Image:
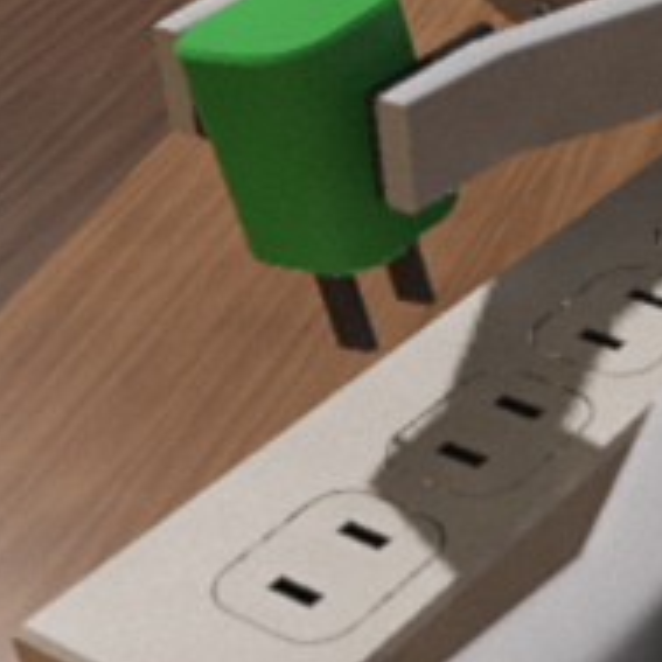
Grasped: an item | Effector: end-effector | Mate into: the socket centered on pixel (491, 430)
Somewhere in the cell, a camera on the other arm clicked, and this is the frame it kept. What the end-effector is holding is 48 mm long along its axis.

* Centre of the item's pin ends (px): [389, 325]
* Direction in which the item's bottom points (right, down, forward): [0.16, 0.84, 0.52]
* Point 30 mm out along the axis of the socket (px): [469, 249]
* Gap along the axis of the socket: 11 mm
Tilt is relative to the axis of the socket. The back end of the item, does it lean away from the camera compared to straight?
Yes
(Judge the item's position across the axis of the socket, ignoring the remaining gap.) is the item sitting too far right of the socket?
no
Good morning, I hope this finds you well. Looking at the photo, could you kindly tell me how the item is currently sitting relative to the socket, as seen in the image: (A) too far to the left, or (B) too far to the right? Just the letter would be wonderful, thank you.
A
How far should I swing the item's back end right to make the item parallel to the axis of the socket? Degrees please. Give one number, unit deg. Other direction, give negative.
9
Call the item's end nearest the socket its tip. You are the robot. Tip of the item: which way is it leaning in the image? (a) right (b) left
a
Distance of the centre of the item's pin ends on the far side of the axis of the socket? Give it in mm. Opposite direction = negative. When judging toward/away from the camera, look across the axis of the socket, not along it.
13
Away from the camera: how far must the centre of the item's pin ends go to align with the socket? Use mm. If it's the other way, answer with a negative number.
-13
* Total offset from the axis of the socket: 18 mm
